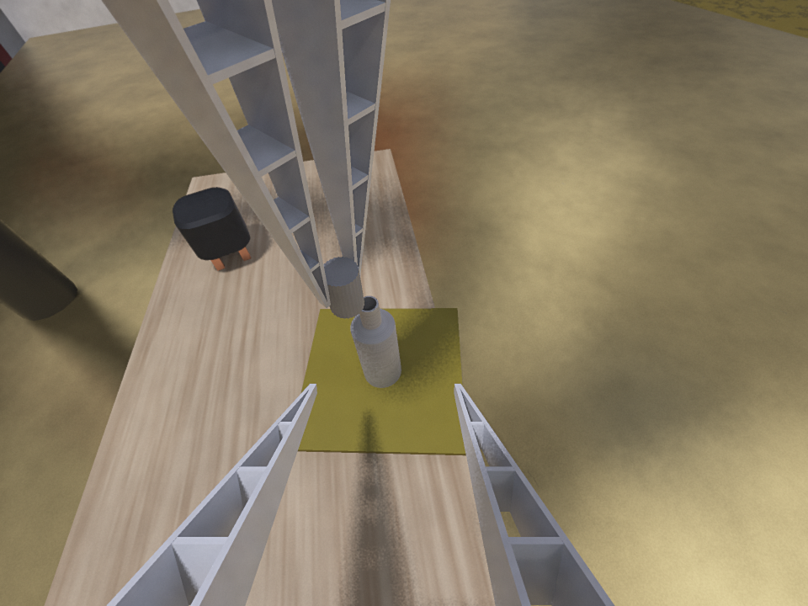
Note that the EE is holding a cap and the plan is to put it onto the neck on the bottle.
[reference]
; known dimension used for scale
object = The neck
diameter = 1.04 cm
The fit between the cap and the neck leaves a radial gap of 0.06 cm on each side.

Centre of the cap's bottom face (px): [347, 304]
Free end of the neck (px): [367, 303]
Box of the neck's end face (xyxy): [357, 295, 378, 312]
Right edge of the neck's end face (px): [378, 301]
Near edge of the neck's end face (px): [370, 311]
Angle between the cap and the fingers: 0.0 degrees
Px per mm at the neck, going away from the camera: 1.6
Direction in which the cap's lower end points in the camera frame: [0.01, 0.58, 0.82]
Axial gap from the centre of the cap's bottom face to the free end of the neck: 8 mm
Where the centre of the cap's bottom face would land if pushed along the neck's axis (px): [350, 313]
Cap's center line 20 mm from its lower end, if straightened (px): [338, 275]
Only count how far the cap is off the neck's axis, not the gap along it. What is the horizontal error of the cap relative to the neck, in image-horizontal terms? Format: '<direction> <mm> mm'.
left 10 mm
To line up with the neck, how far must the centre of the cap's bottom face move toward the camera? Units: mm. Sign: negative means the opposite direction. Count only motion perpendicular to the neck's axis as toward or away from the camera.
-3
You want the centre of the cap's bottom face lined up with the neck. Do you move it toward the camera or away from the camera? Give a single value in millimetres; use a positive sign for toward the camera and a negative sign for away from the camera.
-3
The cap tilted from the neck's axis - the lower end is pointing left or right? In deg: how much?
Left, 1.9 degrees
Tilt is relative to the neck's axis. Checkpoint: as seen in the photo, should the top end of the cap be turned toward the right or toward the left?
left
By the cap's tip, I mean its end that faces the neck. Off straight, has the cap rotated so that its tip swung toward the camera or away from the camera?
Away from the camera
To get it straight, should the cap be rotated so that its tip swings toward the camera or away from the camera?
Toward the camera
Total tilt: 4.2 degrees
